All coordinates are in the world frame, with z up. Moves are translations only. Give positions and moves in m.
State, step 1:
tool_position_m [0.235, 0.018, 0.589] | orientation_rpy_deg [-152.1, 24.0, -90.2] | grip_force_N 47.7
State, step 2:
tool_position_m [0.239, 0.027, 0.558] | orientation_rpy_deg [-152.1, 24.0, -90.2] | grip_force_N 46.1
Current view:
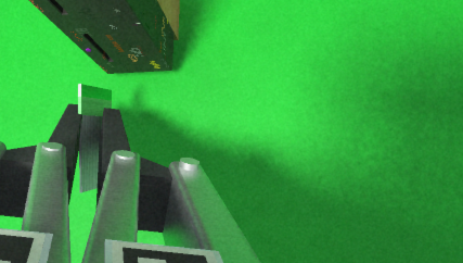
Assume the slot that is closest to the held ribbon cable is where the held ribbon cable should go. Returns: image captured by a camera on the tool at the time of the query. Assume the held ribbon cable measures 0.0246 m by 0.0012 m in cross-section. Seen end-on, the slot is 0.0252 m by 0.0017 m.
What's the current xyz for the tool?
[0.239, 0.027, 0.558]
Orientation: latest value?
[-152.1, 24.0, -90.2]
